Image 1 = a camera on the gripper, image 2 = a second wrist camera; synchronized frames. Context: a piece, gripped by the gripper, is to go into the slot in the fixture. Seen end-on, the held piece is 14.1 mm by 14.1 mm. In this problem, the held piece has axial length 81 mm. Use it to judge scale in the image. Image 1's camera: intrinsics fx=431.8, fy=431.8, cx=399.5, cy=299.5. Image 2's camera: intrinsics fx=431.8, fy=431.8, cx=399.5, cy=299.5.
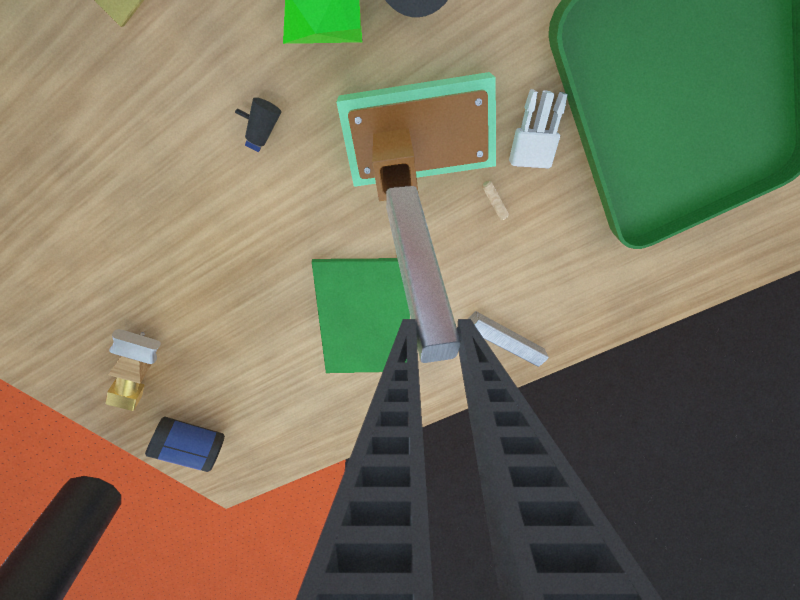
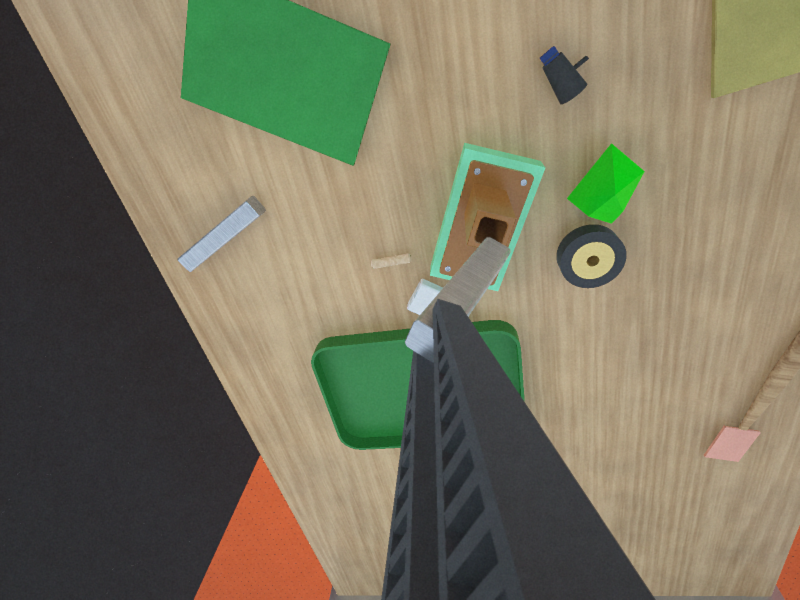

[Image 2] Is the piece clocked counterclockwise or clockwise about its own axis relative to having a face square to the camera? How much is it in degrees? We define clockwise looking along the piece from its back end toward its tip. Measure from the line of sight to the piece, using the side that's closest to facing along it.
counterclockwise, 8°

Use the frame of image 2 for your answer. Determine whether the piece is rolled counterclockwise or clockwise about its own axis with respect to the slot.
clockwise

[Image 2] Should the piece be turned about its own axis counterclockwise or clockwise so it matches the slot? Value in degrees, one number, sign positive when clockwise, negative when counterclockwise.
-8

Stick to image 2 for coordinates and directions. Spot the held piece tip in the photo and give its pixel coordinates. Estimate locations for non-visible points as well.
[493, 253]

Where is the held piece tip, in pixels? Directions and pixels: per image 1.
[401, 198]

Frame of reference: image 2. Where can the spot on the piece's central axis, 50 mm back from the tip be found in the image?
[456, 301]

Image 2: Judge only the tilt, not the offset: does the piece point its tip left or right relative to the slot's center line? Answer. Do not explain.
right

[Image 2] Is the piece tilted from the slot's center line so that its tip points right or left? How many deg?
right, 21°

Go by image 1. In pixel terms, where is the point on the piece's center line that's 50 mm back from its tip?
[423, 284]

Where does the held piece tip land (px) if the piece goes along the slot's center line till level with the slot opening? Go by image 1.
[399, 179]

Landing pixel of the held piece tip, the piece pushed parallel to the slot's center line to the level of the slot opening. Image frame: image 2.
[489, 235]

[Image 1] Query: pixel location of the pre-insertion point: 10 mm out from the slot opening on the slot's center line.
[396, 187]

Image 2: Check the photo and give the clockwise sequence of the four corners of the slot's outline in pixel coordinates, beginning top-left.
[481, 216], [508, 222], [499, 247], [473, 241]

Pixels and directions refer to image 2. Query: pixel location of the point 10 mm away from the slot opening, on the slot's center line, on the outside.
[492, 239]

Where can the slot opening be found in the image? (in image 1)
[396, 179]

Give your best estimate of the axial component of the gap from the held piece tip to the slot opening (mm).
24.1 mm

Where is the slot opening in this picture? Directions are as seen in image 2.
[490, 232]

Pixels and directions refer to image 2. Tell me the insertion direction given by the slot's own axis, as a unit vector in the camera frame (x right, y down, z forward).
[0.10, -0.51, 0.85]
